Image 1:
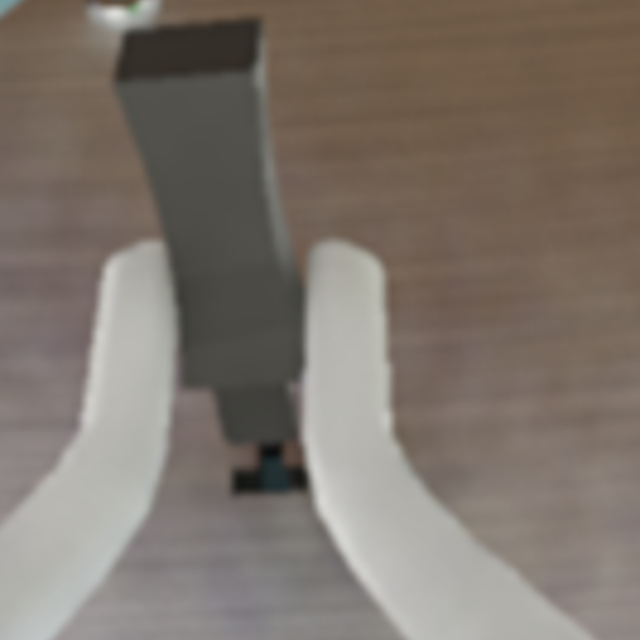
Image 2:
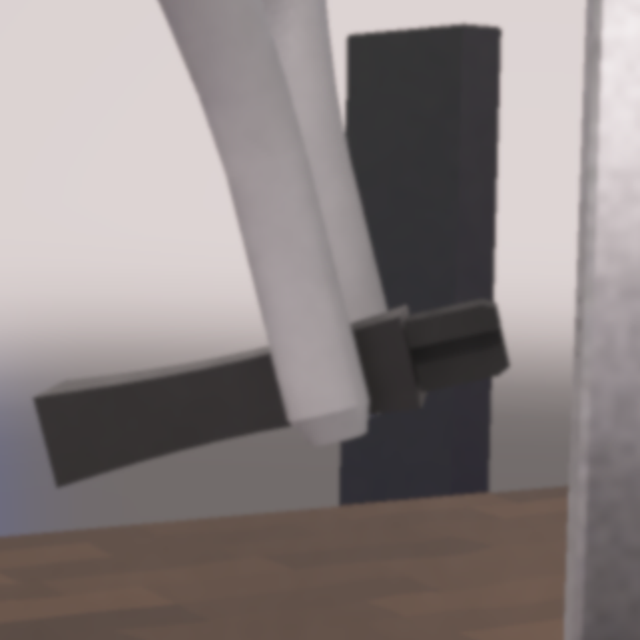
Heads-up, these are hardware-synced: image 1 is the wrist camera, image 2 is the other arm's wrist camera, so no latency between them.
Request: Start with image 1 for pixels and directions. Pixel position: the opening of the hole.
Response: (270, 461)
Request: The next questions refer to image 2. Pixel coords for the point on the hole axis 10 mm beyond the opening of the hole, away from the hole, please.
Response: (429, 333)
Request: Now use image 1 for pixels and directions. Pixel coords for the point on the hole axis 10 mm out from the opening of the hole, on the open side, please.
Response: (253, 382)
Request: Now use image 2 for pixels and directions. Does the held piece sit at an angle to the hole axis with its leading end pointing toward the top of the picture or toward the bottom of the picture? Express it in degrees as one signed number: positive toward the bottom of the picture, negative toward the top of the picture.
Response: -14
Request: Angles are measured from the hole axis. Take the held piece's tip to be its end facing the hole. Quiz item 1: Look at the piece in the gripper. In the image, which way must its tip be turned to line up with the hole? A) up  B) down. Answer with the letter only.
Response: B
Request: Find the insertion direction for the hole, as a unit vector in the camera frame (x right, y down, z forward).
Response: [1.00, 0.03, -0.02]
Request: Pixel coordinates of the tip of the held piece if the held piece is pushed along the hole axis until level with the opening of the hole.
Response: (578, 338)
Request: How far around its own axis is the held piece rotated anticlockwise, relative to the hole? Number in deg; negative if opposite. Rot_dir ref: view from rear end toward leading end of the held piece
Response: -1
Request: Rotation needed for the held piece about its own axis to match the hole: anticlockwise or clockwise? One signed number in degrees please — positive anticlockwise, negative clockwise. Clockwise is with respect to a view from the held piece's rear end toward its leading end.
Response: 1
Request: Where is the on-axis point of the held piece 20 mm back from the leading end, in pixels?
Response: (214, 399)
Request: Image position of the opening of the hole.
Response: (578, 338)
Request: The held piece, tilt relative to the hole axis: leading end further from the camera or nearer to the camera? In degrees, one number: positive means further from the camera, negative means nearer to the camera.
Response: 1
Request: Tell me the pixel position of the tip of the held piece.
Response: (503, 335)
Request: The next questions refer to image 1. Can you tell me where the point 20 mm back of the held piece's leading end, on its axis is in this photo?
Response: (216, 191)
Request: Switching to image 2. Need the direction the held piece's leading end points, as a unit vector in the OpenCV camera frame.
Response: [0.98, -0.21, -0.01]
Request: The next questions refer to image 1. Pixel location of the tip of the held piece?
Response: (264, 422)
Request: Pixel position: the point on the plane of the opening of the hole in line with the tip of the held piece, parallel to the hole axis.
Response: (273, 461)
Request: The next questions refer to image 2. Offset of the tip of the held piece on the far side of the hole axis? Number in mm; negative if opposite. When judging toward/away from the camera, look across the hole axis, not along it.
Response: 0
